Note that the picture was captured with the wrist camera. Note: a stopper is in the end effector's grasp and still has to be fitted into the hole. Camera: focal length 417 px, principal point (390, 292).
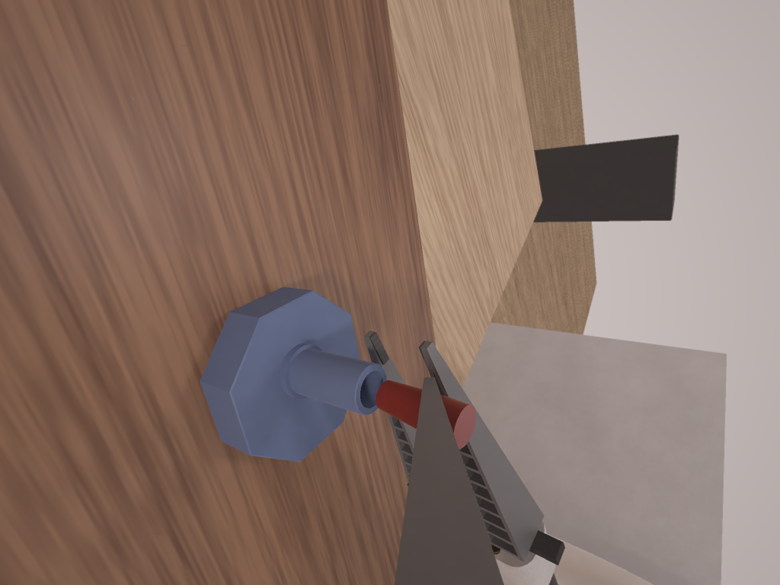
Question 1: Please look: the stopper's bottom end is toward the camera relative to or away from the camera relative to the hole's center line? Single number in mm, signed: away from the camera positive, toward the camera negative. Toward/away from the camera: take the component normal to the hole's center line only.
4.1
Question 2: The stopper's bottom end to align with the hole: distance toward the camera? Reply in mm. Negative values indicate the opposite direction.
4.1
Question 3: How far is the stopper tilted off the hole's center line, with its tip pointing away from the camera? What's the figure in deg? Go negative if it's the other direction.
2
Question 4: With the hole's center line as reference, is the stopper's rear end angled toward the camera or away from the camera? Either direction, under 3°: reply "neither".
neither
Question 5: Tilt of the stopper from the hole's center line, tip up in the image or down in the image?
Up
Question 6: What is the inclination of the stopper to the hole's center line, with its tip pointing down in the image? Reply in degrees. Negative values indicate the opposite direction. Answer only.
-5
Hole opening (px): (372, 389)
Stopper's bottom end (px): (385, 394)
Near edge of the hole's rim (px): (361, 386)
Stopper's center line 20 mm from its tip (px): (425, 410)
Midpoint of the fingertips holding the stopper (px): (430, 404)
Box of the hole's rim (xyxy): [360, 370, 383, 408]
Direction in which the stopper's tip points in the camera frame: [-0.77, -0.15, 0.62]
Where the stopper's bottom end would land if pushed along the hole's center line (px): (377, 392)
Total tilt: 5°
